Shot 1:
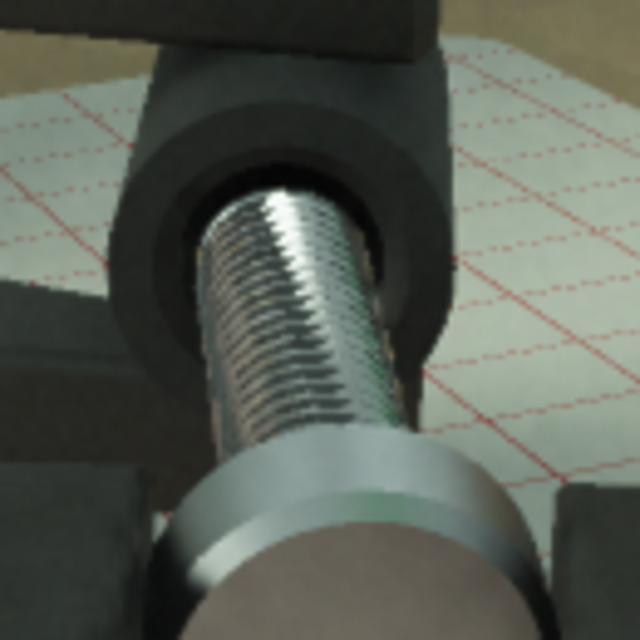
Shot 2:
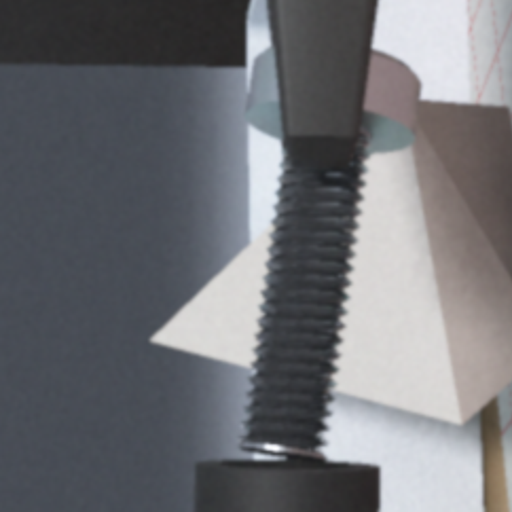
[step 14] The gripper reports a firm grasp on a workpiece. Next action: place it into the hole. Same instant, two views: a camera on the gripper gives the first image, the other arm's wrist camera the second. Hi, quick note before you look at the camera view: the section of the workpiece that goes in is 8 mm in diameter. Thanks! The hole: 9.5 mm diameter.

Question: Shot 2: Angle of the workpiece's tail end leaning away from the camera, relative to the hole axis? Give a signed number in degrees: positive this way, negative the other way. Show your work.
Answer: If it were straight, the workpiece would be seen about 87° from end-on
It's seen about 93° from end-on
Its tail end leans 93 - 87 = 6° away from the camera, so its tip points toward the camera
Answer: 6
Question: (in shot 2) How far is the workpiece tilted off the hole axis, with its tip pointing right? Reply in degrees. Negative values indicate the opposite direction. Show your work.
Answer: Tip at (281, 455)
20 mm back along its center line: (314, 229)
If it were straight, that would be at (286, 222)
The difference has a component of 28.7 px right
At about 11.52 px/mm, that's 28.7 / 11.52 = 2.5 mm
Its tail end leans asin(2.5 / 20) = 7° that way, so its tip points left
Answer: -7
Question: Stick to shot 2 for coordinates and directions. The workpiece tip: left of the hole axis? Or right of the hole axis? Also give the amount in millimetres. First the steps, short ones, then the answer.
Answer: Tip at (281, 455), hole at (287, 464)
Gap along the axis ≈ 0.8 mm
Pushed straight in, it lands at (281, 464)
Its miss has a component of 6.2 px left
Scale that way ≈ 11.66 px/mm
Offset = 6.2 / 11.66 = 0.5 mm
Answer: Left, 0.5 mm
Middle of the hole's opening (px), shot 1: (281, 269)
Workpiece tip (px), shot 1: (280, 263)
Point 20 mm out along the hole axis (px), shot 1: (263, 429)
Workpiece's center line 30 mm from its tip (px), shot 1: (345, 613)
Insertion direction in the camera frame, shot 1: [0.01, -0.27, 0.96]
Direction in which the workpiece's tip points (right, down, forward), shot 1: [-0.10, -0.39, 0.91]
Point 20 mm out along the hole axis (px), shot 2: (292, 231)
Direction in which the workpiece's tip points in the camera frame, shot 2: [-0.14, 0.98, -0.13]
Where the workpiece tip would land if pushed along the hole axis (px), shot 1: (281, 258)
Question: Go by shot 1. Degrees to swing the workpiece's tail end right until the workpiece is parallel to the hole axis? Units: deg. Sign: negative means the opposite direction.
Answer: -7
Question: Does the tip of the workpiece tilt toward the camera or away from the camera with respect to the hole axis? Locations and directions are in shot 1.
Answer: Toward
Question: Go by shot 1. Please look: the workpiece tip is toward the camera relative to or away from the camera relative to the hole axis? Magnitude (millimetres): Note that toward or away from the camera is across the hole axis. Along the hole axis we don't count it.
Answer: Toward, 0.5 mm
